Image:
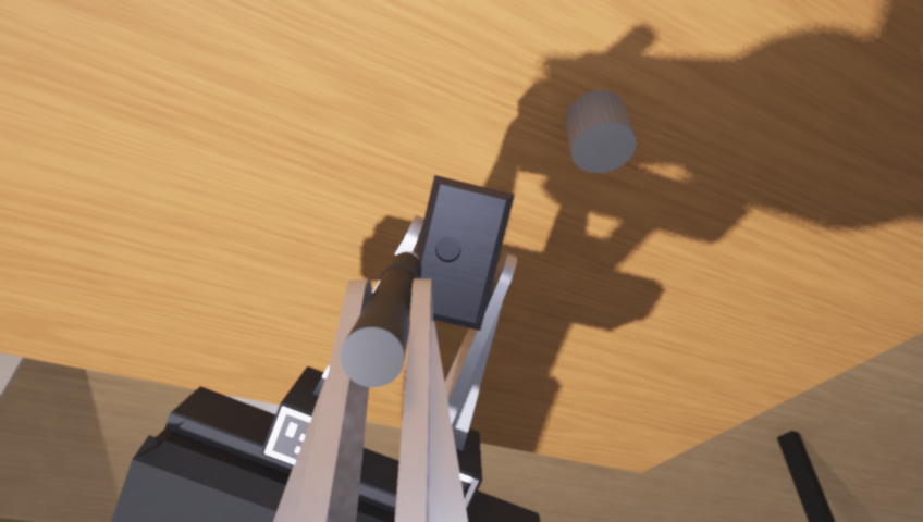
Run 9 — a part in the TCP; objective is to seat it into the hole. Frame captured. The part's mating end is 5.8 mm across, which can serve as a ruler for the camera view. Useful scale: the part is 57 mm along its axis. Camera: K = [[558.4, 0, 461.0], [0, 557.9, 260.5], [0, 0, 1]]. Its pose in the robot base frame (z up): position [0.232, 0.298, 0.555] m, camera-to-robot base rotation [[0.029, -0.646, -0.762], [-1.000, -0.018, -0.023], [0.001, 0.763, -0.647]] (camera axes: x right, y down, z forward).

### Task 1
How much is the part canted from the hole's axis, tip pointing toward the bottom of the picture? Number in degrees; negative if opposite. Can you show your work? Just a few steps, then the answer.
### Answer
Tip at (407, 262)
50 mm back along its center line: (379, 338)
If it were straight, that would be at (380, 300)
The difference has a component of 37.9 px toward the bottom of the picture
At about 6.91 px/mm, that's 37.9 / 6.91 = 5.5 mm
Its back end leans asin(5.5 / 50) = 6° that way, so its tip points toward the top of the picture
So: -6

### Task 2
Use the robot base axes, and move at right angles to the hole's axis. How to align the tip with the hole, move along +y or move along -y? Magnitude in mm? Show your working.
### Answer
Move right ≈ 9.4 mm, along [0.01, -1.00, -0.01]
Move toward the bottom of the picture ≈ -1.7 mm, along [-0.72, -0.02, 0.69]
y: 9.4 × -1.0 + -1.7 × -0.02 = -9.4 mm
So: 9.4 mm -y

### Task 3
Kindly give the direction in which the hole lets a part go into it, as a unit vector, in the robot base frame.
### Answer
[-0.69, 0.00, -0.72]

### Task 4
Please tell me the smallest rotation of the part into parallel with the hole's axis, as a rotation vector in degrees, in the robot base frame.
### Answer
[0, 6, 0]

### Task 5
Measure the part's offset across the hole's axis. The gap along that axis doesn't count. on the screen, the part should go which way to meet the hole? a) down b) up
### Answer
b

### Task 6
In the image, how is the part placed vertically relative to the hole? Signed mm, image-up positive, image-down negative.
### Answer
-1.7 mm
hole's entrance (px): (448, 249)
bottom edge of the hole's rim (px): (448, 262)
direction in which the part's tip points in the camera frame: [-0.02, -0.21, 0.98]
